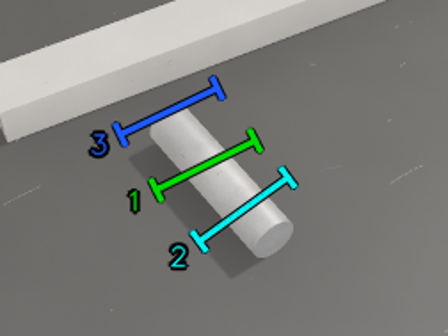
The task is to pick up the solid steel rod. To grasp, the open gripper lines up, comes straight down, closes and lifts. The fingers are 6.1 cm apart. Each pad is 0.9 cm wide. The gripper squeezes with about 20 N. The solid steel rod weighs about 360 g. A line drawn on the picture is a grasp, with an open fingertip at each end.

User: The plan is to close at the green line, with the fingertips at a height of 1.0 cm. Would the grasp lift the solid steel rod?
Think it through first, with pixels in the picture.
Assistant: Open fingertips: [156, 190] and [255, 140]
Way in: clear.
The fingers overlap it by 1.4 cm from their tips.
Width at the pads: 2.4 cm
Once gripped, the pads press on it head-on.
Weight: about 360 g
Center of mass: [219, 179], 1.4 cm horizontally from the middle of where it's gripped
The pads can hold that.
Answer: Yes.
